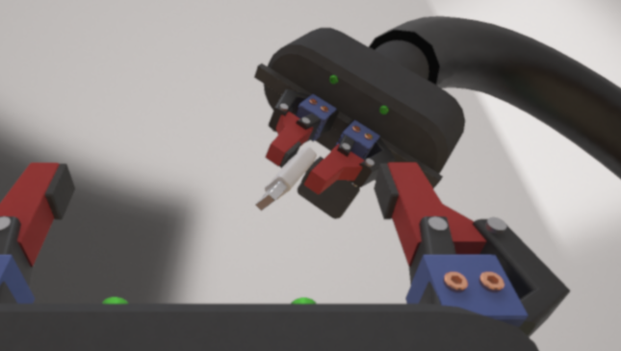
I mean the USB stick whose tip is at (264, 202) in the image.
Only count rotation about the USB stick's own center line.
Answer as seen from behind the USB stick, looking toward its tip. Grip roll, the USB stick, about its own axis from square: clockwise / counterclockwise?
Counterclockwise
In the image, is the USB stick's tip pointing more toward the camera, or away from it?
Toward
